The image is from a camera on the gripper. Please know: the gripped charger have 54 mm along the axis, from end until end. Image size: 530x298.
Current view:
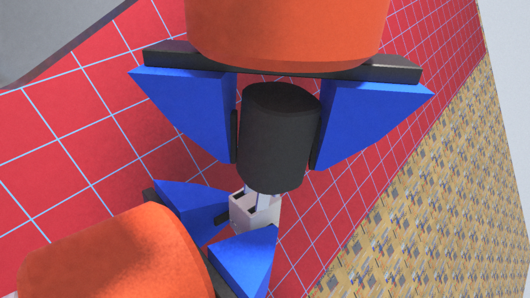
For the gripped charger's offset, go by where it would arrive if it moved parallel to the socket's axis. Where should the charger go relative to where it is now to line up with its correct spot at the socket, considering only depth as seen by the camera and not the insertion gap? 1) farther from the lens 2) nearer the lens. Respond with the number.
1
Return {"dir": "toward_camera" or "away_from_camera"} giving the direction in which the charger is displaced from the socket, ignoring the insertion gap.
{"dir": "toward_camera"}
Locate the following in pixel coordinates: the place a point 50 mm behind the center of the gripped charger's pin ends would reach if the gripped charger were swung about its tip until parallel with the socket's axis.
(270, 104)
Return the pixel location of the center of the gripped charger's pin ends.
(264, 197)
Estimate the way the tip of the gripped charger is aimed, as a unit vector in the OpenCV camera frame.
[-0.12, 0.82, 0.56]
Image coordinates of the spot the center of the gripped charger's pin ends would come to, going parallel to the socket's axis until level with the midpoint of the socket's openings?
(264, 210)
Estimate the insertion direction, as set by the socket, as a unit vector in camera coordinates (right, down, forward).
[-0.05, 0.81, 0.58]
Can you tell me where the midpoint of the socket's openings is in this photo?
(255, 196)
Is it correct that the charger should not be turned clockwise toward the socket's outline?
Yes
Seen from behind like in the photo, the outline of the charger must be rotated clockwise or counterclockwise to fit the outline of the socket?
counterclockwise
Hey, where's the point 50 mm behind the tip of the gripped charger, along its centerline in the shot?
(280, 104)
